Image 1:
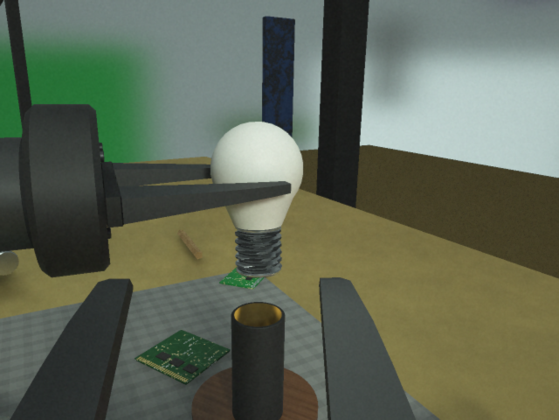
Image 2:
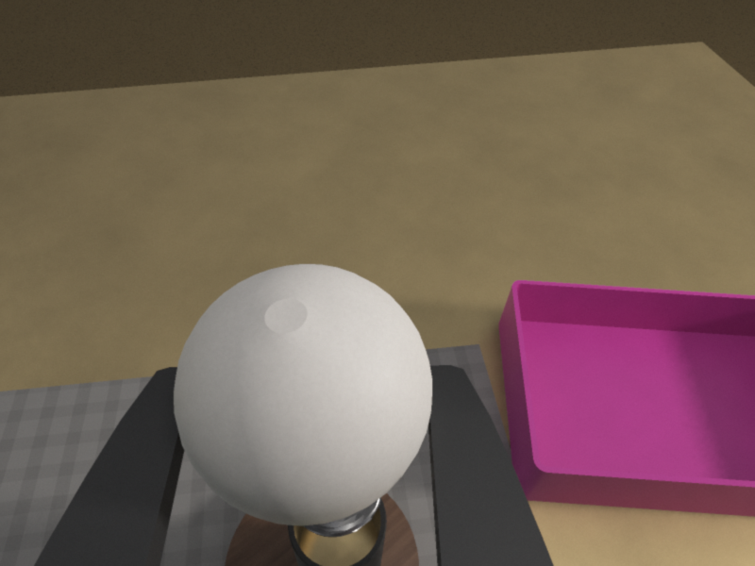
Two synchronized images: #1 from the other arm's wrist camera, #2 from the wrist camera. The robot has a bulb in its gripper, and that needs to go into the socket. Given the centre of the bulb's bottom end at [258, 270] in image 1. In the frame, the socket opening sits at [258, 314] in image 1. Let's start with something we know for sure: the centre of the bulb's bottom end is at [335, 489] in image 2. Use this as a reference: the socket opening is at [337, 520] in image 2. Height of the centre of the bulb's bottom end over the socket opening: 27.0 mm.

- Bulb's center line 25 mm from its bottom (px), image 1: [258, 226]
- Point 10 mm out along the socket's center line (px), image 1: [258, 298]
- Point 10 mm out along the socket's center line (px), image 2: [336, 509]
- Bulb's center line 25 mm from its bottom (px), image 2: [325, 452]
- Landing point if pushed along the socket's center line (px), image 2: [337, 519]
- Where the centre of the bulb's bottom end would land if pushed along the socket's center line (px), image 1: [258, 314]

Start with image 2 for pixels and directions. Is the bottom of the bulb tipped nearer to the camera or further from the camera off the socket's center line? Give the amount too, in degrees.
Nearer, 1 degree

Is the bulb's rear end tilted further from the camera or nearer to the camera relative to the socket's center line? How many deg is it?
Further, 1 degree

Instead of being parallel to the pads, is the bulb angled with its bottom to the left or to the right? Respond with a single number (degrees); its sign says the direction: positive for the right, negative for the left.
2

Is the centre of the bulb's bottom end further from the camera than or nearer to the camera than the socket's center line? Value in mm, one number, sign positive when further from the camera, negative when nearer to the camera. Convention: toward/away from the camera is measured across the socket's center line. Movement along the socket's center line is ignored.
0.2

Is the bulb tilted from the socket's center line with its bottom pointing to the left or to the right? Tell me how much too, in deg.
Right, 4 degrees

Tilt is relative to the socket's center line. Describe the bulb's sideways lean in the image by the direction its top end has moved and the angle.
Left, 4°

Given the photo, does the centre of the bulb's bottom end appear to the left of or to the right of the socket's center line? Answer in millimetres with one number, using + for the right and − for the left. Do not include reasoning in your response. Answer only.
0.1

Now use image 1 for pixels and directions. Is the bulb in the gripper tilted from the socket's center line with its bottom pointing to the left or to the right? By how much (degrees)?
Right, 1 degree
